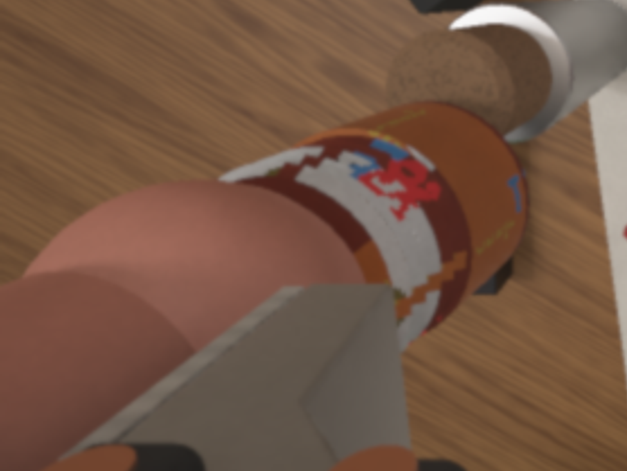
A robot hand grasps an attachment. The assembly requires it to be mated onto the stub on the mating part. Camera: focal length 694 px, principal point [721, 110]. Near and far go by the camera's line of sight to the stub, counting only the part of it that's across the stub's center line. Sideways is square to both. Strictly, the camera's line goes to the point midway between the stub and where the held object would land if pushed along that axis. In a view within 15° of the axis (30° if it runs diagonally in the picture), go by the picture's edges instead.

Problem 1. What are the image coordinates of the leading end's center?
[439, 193]

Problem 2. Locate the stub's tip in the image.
[445, 96]

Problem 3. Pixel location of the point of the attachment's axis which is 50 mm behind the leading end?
[170, 357]

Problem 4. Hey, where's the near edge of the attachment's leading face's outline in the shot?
[516, 153]

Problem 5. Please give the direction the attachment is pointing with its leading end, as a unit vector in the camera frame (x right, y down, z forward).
[0.13, -0.20, 0.97]

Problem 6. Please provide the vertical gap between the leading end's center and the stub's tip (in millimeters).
4 mm

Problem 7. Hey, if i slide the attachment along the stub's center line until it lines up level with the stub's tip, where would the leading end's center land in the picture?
[450, 186]

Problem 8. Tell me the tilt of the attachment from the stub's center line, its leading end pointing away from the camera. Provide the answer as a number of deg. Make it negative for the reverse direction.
-7

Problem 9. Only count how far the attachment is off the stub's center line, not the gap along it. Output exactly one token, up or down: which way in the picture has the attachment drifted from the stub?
down

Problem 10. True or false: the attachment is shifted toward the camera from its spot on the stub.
False

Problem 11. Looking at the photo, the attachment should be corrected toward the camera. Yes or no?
Yes
